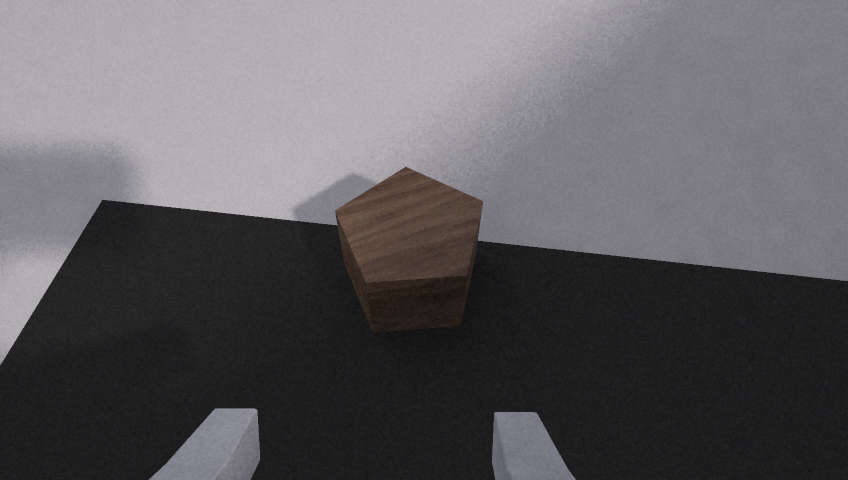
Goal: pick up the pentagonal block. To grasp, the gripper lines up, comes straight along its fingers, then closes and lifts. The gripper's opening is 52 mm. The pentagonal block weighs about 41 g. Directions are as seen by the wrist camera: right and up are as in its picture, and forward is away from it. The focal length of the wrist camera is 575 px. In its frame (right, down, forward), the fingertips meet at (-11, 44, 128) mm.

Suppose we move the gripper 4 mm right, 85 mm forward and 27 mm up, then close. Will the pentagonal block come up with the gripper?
Yes
